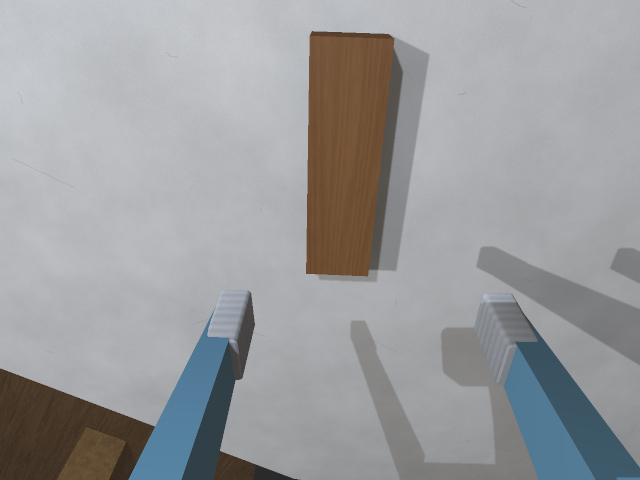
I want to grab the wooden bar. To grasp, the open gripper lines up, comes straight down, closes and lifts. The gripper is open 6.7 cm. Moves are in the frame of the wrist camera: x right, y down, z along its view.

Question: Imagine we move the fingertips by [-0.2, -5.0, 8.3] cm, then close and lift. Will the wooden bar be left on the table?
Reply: Yes

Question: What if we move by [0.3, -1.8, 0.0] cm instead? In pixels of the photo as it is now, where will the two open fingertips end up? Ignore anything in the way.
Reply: [264, 249] and [488, 251]

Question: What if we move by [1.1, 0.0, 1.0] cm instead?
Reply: [291, 303] and [498, 306]

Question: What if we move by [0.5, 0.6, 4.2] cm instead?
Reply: [283, 306] and [451, 308]

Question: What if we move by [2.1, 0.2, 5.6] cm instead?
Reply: [321, 292] and [477, 294]

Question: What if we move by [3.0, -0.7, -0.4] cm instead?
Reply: [354, 288] and [588, 290]

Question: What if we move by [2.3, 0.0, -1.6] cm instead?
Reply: [329, 318] and [588, 322]
